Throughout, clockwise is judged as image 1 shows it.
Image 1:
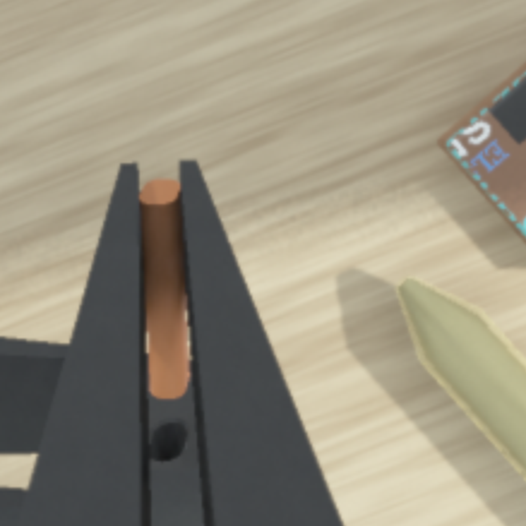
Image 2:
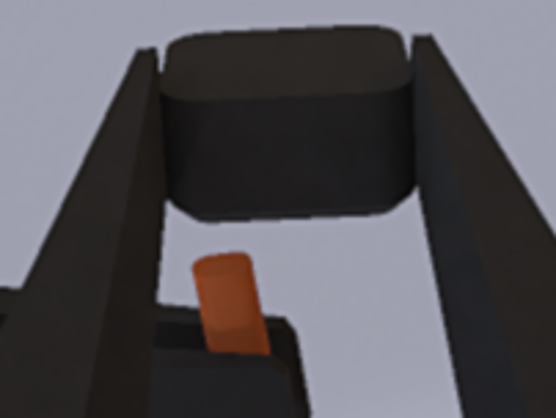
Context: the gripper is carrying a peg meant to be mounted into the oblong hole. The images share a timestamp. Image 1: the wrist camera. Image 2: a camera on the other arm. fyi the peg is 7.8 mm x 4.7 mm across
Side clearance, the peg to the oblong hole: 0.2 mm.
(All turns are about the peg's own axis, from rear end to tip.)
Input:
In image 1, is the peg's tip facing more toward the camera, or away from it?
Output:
Away

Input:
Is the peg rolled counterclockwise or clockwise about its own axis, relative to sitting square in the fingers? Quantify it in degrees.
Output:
Clockwise, 11°
